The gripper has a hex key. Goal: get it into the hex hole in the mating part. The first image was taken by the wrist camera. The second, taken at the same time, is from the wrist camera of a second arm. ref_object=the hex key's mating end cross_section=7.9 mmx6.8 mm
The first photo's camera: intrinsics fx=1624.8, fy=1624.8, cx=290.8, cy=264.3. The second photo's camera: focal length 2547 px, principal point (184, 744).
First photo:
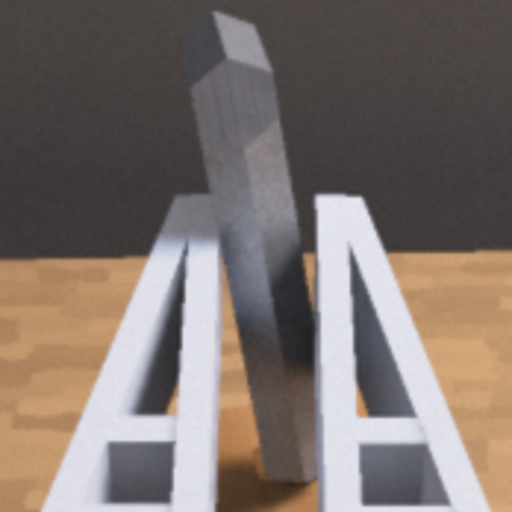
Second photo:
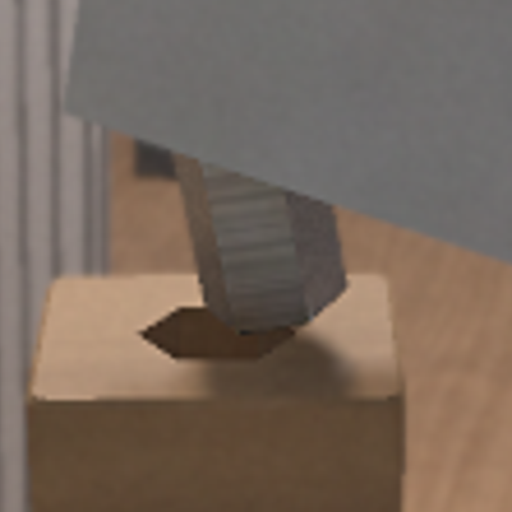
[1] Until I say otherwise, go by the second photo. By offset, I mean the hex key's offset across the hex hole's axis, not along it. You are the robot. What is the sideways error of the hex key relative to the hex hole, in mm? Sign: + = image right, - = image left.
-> +3.2 mm
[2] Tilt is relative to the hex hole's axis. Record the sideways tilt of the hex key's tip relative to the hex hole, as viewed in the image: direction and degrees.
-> Right, 10°
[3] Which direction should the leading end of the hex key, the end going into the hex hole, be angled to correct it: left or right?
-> left
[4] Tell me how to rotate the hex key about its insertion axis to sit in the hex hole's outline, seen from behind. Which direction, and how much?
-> Counterclockwise, 5 degrees
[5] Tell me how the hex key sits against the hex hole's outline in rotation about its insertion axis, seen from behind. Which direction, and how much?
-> Clockwise, 5 degrees
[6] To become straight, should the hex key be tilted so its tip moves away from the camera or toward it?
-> It should be tilted so its tip moves toward the camera.
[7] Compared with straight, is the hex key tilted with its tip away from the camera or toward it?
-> It's tilted with its tip away from the camera.
